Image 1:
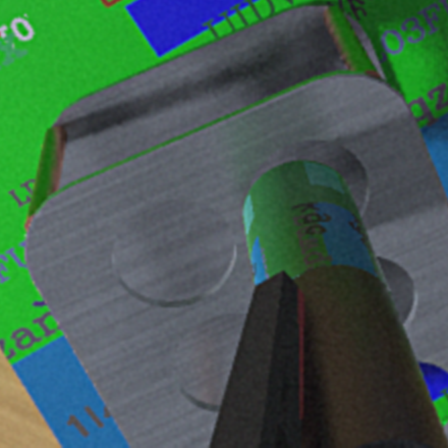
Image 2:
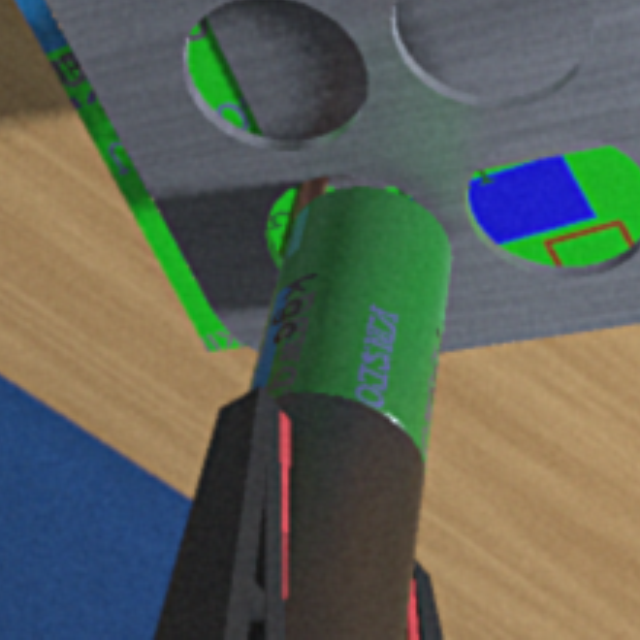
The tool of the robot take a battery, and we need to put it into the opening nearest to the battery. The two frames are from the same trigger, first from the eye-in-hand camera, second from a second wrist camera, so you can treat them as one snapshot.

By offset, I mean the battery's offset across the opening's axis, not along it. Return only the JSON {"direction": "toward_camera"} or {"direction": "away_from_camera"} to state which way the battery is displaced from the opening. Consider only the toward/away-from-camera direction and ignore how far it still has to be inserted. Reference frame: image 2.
{"direction": "toward_camera"}
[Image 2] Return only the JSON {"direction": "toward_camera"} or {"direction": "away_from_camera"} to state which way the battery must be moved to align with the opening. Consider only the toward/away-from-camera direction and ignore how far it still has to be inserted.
{"direction": "away_from_camera"}
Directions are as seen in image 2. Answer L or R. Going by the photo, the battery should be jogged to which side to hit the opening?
L
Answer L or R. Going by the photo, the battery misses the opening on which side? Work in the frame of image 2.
R
